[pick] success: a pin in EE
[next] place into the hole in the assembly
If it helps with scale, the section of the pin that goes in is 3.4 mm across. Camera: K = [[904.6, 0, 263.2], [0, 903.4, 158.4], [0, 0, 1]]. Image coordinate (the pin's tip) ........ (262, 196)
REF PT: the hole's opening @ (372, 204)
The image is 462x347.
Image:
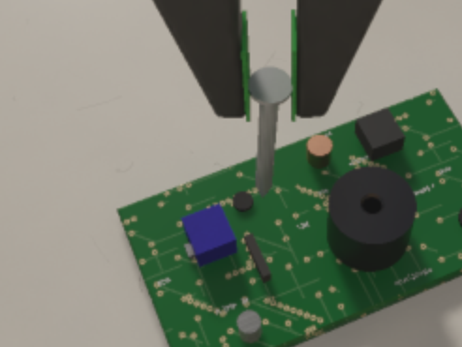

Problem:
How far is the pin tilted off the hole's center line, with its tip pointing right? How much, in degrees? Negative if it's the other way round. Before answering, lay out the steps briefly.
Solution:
Tip at (262, 196)
30 mm back along its center line: (268, 116)
If it were straight, that would be at (258, 116)
The difference has a component of 10.2 px right
At about 5.6 px/mm, that's 10.2 / 5.6 = 1.8 mm
Its upper end leans asin(1.8 / 30) = 3° that way, so its tip points left
Final answer: -3
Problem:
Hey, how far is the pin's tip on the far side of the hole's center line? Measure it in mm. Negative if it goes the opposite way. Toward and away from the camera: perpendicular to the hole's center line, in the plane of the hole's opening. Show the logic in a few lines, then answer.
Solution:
Tip at (262, 196), hole at (372, 204)
Gap along the axis ≈ 8.9 mm
Pushed straight in, it lands at (263, 216)
Its miss has a component of 18.0 px to the near side
Scale that way ≈ 4.12 px/mm
Offset = 18.0 / 4.12 = 4.4 mm
Final answer: -4.4
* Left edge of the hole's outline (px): (362, 203)
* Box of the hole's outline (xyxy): [362, 195, 382, 212]
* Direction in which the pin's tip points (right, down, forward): [-0.03, 0.51, 0.86]
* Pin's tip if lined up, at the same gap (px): (375, 184)
